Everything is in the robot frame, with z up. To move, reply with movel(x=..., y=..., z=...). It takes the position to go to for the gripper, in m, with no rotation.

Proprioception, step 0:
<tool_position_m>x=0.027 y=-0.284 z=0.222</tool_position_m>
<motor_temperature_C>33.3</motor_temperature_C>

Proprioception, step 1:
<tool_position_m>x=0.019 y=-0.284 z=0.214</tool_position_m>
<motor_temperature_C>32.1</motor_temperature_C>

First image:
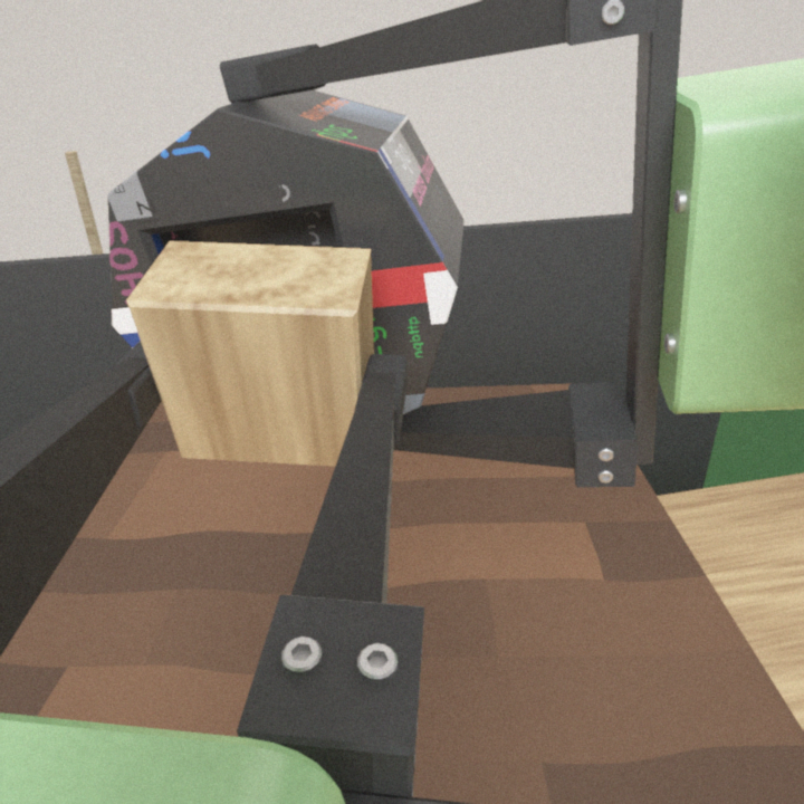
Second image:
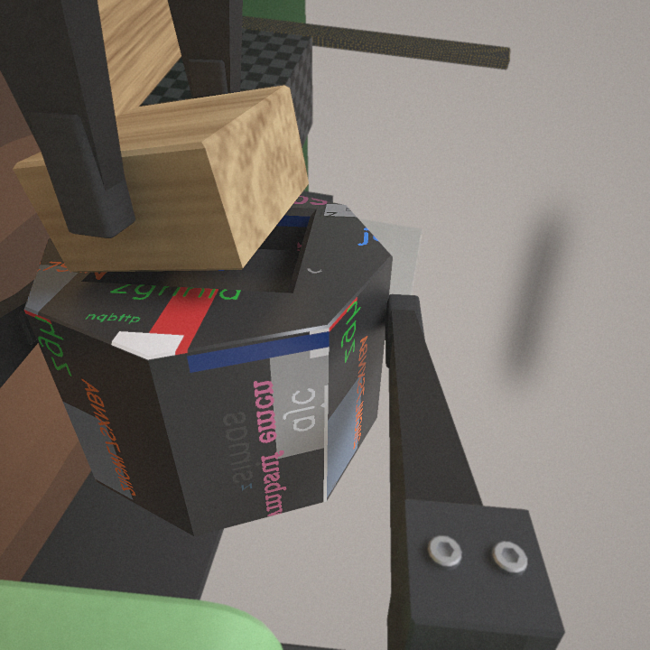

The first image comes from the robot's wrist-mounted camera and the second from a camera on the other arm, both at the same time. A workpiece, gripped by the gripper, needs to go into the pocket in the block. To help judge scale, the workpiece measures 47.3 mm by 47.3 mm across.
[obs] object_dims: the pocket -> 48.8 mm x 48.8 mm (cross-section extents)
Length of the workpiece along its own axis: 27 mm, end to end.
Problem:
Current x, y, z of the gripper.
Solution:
x=0.019 y=-0.284 z=0.214
